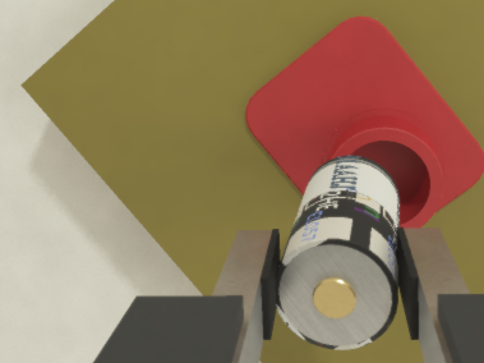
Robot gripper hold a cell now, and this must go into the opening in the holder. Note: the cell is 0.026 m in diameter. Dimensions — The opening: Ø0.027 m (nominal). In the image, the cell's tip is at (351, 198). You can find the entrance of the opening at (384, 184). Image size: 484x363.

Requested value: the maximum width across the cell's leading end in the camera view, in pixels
94

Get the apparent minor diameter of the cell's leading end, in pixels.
85

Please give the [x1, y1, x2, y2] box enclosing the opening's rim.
[338, 140, 430, 227]

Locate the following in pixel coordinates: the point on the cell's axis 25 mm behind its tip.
(344, 240)

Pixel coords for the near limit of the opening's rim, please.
(384, 140)

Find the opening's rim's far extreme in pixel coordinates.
(384, 227)

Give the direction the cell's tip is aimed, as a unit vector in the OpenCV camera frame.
[0.16, -0.26, 0.95]

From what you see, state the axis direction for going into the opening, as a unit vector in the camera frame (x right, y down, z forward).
[0.11, -0.20, 0.97]

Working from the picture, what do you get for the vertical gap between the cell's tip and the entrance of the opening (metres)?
0.0135

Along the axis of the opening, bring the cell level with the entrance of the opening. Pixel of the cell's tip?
(352, 183)

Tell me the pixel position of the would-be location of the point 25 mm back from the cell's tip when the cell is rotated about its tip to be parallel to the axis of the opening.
(349, 234)

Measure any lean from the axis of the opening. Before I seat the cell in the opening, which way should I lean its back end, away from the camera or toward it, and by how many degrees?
Toward the camera, by 4 degrees.

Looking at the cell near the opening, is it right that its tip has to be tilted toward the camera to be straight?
No
